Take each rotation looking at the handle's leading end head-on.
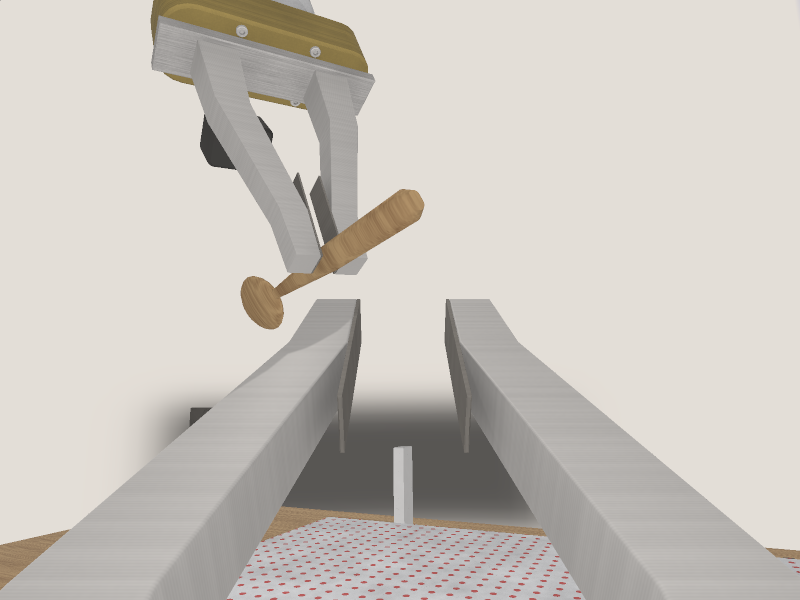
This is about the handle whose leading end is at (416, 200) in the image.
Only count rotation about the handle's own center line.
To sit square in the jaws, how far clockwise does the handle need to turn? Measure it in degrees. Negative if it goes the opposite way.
29
